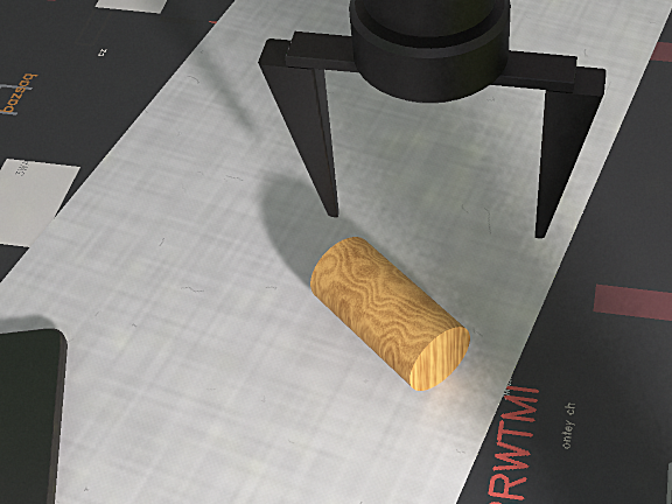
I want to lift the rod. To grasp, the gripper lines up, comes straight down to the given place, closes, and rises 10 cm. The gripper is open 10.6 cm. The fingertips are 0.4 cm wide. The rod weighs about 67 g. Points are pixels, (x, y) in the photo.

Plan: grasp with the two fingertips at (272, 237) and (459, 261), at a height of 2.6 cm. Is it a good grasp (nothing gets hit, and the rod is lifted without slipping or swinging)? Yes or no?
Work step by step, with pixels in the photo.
Way in: clear.
The fingers overlap it by 1.1 cm from their tips.
They only catch its edge, so the first finger pushes it aside.
Answer: No
